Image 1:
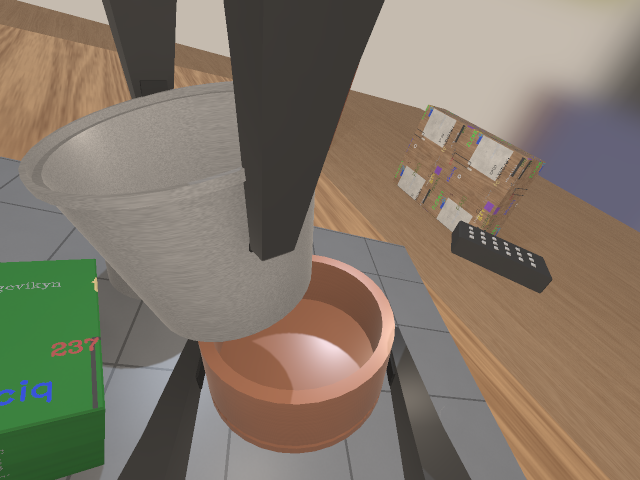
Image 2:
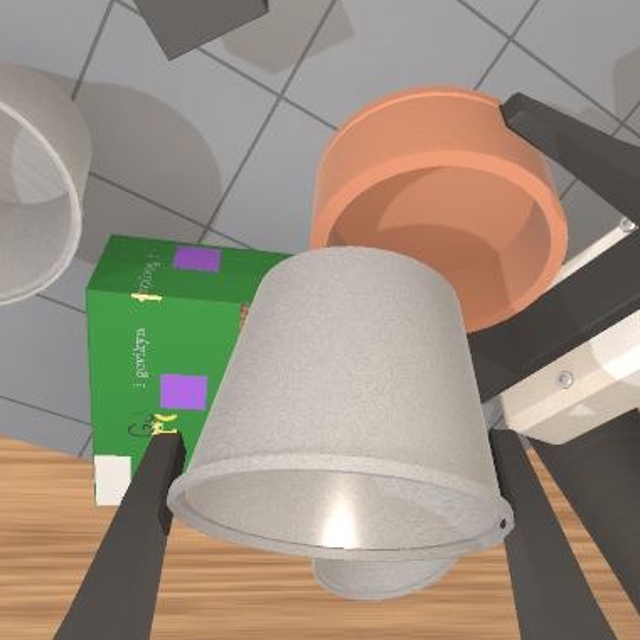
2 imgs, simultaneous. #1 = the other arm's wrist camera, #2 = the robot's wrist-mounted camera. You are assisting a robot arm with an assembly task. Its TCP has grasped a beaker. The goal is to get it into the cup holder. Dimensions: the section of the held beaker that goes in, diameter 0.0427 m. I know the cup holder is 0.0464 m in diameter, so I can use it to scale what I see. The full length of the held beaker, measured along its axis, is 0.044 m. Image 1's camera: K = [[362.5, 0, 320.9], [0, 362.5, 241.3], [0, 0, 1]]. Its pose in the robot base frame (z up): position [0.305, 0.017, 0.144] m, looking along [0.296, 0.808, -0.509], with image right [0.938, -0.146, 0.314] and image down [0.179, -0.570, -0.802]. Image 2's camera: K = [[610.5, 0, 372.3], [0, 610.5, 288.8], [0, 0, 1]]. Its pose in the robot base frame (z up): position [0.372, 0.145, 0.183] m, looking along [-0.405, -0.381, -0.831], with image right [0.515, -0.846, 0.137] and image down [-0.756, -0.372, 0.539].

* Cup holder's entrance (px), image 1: [297, 312]
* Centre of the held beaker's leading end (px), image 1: [235, 277]
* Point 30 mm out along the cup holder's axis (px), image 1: [298, 220]
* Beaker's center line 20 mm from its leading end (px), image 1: [215, 218]
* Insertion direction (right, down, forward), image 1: [-0.05, 0.81, 0.58]
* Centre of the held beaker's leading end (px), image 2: [358, 309]
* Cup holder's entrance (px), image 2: [437, 258]
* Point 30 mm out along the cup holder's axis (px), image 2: [450, 378]
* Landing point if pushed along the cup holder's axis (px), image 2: [358, 288]
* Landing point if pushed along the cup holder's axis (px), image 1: [237, 293]
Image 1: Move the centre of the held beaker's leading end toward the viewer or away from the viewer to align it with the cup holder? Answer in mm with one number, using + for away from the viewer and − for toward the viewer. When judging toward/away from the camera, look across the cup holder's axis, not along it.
-9.4
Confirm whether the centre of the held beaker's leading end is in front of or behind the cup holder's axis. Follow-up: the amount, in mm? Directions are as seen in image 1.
9.4 mm behind
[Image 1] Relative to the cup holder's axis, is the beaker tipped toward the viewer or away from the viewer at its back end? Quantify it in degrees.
1° toward
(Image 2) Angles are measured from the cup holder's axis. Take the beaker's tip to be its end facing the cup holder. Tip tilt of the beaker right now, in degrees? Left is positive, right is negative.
-4°
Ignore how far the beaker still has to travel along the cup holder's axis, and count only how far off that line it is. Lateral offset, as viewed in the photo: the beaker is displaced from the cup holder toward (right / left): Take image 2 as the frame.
Left
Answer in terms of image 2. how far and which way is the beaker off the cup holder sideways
17.1 mm left
